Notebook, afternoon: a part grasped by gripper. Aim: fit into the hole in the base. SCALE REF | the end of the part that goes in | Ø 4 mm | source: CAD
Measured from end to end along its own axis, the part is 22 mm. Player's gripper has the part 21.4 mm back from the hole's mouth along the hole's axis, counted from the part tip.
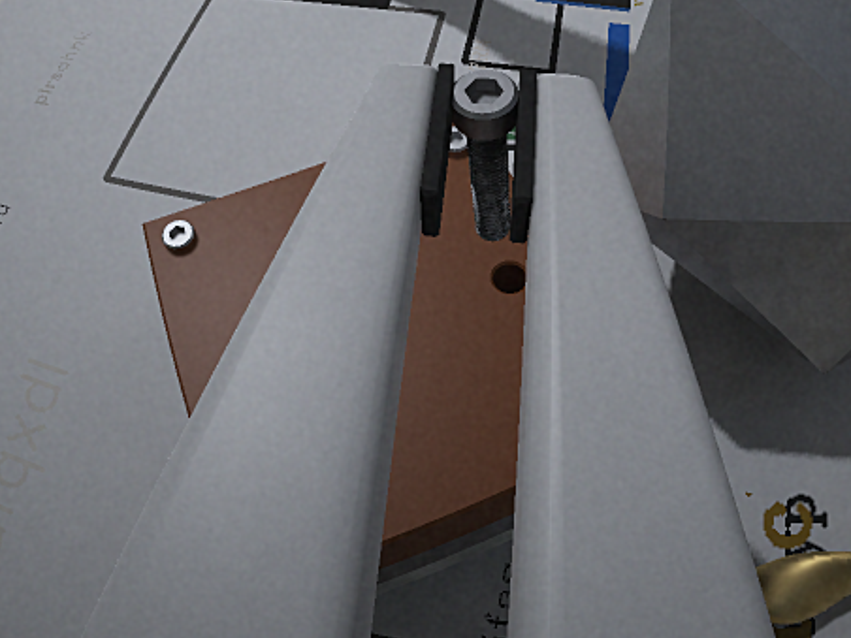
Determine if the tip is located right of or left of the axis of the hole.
Left

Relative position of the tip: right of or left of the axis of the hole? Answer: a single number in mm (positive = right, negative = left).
-2

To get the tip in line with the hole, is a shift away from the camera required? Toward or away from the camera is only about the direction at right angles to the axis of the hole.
Yes

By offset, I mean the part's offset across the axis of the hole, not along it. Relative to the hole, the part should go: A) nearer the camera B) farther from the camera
B

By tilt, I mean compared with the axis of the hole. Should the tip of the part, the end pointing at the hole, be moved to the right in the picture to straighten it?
No

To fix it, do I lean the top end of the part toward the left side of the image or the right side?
Right side

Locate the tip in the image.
(493, 227)

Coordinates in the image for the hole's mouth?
(509, 277)

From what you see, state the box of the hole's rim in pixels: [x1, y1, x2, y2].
[492, 262, 526, 292]

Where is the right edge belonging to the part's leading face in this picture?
(511, 227)

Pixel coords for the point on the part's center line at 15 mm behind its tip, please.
(487, 141)

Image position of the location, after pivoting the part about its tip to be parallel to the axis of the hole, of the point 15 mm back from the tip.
(495, 142)

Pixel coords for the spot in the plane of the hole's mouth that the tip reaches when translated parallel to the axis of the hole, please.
(490, 313)

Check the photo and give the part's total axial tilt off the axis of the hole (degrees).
2.9
